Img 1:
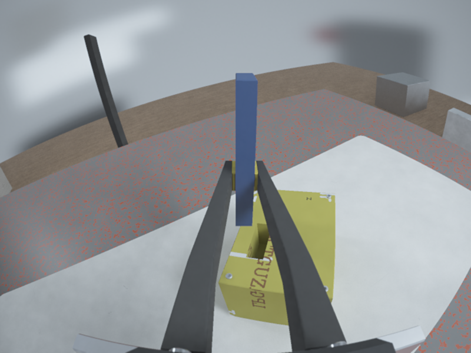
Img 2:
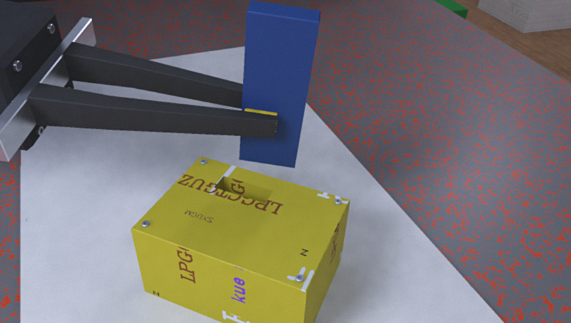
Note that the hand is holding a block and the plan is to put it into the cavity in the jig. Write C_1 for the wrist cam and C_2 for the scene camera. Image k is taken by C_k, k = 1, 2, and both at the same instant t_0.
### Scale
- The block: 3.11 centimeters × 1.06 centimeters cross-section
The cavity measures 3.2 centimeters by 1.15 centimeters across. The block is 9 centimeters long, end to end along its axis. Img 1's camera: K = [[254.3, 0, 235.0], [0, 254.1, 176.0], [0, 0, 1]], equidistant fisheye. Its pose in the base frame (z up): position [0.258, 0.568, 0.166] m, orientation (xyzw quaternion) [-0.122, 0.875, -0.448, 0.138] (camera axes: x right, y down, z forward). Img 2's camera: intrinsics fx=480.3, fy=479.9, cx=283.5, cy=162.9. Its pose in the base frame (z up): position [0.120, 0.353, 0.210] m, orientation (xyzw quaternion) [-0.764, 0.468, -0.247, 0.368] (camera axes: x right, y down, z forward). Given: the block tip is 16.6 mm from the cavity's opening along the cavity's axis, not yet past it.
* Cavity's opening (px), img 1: (259, 240)
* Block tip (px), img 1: (243, 212)
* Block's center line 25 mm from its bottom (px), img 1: (243, 180)
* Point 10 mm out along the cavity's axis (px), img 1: (258, 230)
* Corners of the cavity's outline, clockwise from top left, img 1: (256, 223), (272, 224), (263, 259), (245, 257)
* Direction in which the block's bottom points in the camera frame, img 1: [0.00, 0.87, 0.49]
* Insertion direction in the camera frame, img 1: [0.13, 0.82, 0.56]
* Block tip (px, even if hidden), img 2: (268, 158)
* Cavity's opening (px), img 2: (243, 189)
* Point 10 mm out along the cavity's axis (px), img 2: (243, 175)
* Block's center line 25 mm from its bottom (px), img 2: (271, 124)
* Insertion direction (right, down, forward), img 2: [-0.03, 0.79, 0.61]
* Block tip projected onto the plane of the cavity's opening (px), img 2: (267, 180)
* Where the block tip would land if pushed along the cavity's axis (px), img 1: (245, 228)
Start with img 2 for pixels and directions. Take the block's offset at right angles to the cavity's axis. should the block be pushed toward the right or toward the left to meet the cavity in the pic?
toward the left
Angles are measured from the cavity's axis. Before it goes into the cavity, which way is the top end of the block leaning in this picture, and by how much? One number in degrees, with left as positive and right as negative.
-3.6°
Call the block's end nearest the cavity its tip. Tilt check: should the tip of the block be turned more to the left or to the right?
right
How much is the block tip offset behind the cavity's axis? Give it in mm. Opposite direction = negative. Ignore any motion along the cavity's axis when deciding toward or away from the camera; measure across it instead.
7.2
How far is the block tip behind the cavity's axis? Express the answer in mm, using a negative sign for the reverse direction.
7.2
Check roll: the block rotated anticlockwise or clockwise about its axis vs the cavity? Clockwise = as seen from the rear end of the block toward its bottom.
Anticlockwise
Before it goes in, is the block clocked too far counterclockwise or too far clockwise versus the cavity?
counterclockwise
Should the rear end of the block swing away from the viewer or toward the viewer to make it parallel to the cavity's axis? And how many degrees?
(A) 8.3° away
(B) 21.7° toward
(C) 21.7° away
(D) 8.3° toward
A
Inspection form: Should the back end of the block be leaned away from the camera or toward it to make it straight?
The back end should be leaned 8.3° away from the camera.
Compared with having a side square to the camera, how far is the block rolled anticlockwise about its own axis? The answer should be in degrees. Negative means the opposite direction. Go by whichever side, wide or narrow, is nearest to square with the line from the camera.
-3.2
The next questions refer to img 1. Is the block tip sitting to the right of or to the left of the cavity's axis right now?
Left
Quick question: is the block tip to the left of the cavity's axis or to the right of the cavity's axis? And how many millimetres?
Left, 8.7 mm
